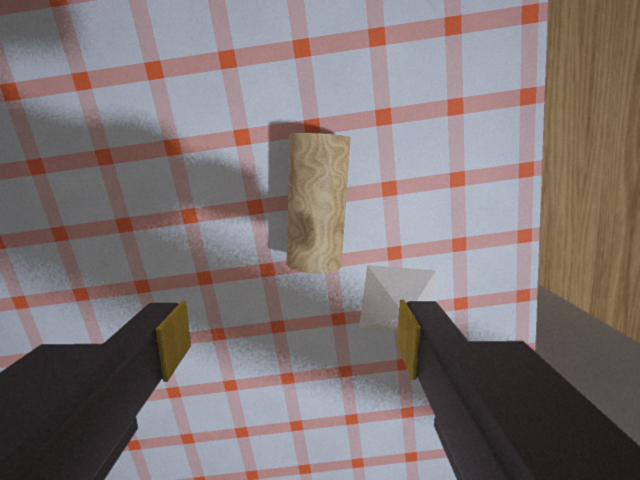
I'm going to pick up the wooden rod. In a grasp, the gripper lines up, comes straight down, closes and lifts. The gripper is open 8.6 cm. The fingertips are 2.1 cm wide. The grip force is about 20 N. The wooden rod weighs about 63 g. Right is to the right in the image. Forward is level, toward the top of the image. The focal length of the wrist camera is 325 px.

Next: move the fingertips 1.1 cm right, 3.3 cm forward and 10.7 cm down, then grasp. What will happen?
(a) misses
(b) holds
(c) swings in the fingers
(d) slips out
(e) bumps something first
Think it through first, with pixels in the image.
Open fingertips: [257, 204] and [379, 204]
Their height above the table: 1.1 cm
Way in: clear.
The fingers overlap it by 2.8 cm from their tips.
Width at the pads: 3.9 cm
Once gripped, the pads press on it head-on.
Weight: about 63 g
Center of mass: [317, 202], 0.2 cm horizontally from the middle of where it's gripped
The pads can hold that.
Answer: b

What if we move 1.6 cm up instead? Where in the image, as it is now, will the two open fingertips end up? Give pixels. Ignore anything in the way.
[172, 345] and [408, 343]

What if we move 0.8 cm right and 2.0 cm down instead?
[222, 301] and [404, 300]

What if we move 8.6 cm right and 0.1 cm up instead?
[397, 323] and [606, 322]

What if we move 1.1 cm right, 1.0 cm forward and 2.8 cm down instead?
[232, 275] and [408, 274]

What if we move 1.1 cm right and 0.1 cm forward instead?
[216, 322] and [425, 320]

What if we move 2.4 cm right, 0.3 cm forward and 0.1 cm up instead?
[246, 318] and [457, 317]

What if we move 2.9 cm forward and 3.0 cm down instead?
[207, 237] and [386, 236]
